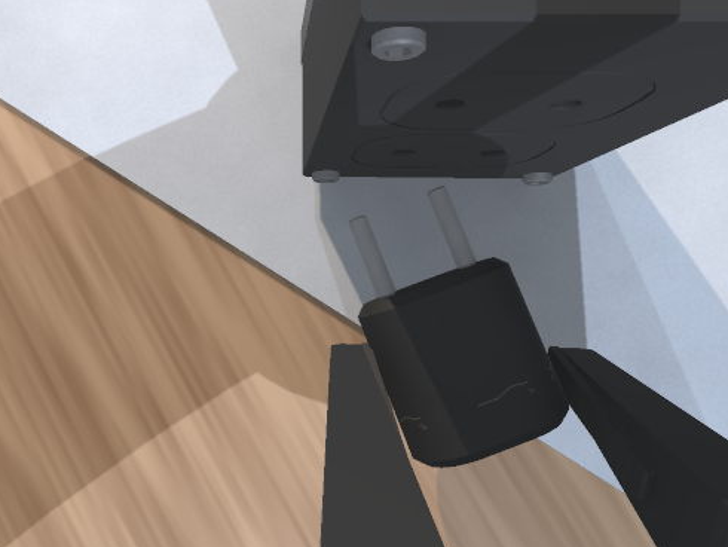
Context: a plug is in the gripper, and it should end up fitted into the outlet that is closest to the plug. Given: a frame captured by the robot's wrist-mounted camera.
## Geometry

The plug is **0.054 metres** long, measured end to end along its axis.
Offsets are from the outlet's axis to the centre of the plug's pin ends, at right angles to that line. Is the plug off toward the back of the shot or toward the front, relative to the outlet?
Toward the back

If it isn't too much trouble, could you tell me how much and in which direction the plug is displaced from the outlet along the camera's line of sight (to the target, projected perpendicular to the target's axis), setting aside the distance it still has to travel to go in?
3.1 mm away from the camera

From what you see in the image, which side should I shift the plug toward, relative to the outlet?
The right

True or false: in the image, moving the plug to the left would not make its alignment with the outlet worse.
False

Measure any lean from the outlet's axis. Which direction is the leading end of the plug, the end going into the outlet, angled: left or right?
left

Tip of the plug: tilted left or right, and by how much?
Left by 20°
